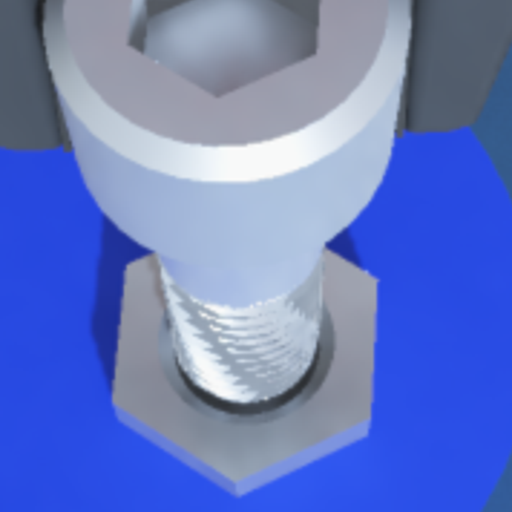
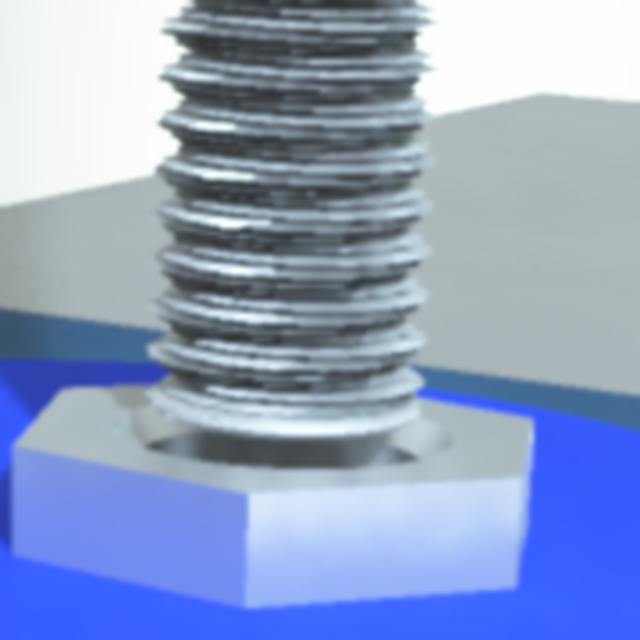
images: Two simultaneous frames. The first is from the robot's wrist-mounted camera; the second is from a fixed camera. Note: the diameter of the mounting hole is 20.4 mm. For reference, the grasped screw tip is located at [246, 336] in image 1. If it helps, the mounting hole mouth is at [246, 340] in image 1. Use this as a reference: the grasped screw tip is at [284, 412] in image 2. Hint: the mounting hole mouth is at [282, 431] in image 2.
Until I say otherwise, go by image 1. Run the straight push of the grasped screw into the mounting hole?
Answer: Yes. It's lined up and straight, so guide it straight in.

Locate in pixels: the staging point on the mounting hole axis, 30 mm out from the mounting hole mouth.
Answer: [239, 247]

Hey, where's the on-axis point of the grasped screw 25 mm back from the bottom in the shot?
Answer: [241, 260]

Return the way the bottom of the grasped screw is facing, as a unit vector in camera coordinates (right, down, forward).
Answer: [0.02, 0.29, 0.96]

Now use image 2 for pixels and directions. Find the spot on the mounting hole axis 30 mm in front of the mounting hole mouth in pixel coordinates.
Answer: [298, 1]

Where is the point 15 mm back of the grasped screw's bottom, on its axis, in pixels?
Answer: [292, 201]

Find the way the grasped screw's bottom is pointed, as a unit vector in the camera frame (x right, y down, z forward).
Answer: [-0.05, 0.94, 0.32]

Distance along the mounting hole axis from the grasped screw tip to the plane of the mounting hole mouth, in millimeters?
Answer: 1.4 mm

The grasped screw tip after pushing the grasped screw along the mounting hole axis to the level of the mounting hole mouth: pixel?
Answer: [283, 431]

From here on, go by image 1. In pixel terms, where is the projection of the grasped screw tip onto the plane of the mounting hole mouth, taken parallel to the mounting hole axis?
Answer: [246, 340]
